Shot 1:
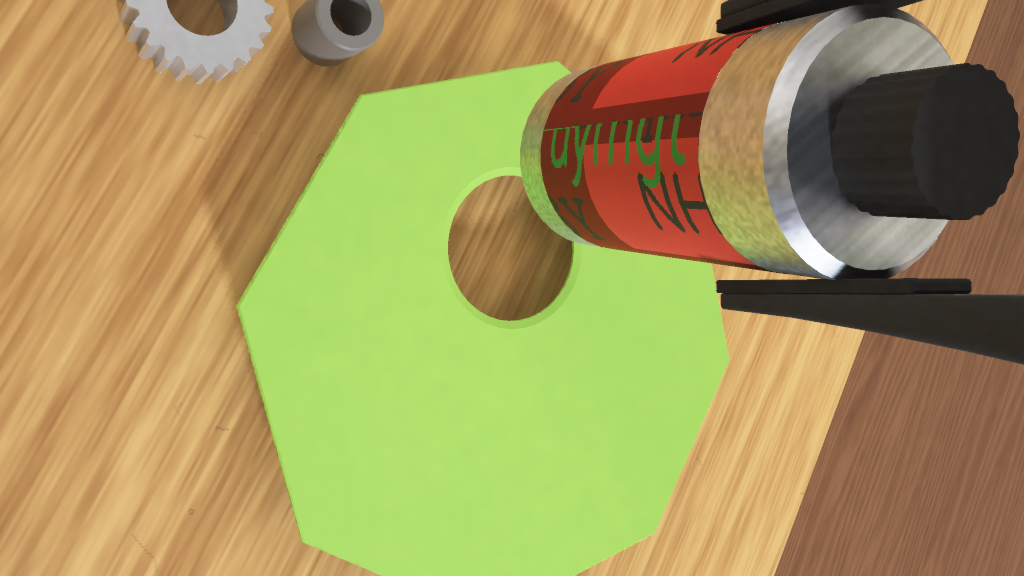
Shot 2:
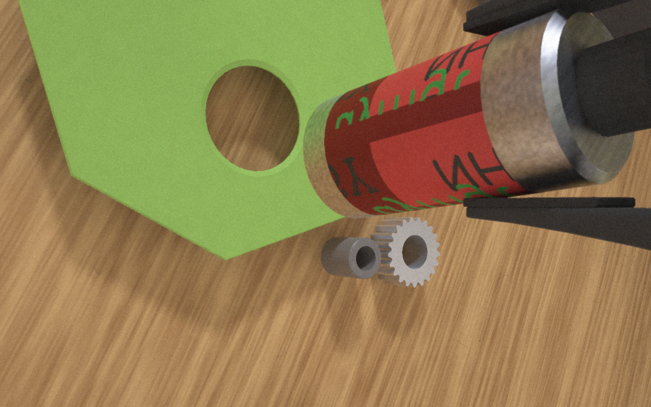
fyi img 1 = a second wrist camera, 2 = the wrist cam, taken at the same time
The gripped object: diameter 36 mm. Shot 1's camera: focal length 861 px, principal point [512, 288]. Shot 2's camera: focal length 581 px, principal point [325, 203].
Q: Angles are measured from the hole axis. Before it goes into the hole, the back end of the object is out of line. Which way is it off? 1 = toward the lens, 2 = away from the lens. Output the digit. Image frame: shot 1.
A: 1
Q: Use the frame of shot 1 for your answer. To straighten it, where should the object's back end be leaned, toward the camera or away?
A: It should be leaned away from the camera.
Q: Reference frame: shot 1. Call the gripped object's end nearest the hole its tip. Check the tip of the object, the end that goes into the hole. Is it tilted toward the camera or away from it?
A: Away from it
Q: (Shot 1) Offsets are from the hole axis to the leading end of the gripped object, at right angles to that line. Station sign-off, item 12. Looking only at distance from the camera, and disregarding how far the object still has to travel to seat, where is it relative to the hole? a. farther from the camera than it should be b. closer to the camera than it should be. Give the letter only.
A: b
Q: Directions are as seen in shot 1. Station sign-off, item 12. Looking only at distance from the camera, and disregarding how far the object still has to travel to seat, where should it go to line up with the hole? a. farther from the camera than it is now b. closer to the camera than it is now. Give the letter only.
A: a
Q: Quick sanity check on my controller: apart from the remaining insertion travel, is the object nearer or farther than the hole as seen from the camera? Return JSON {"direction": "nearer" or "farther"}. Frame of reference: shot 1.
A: {"direction": "nearer"}
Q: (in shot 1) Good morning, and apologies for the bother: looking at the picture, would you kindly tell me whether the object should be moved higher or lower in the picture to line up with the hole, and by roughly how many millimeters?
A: Lower, by 18.8 mm
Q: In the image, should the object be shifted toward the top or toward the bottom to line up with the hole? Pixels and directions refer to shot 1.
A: Toward the bottom
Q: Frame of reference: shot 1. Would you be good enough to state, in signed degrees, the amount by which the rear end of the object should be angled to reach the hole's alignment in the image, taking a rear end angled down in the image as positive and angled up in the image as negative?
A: -4°
